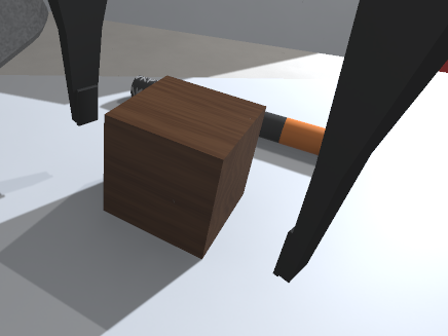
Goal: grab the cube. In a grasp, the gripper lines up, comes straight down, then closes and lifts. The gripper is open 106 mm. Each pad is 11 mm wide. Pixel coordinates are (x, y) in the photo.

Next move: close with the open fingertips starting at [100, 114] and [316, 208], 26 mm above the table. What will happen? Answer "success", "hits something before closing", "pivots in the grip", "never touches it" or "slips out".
success
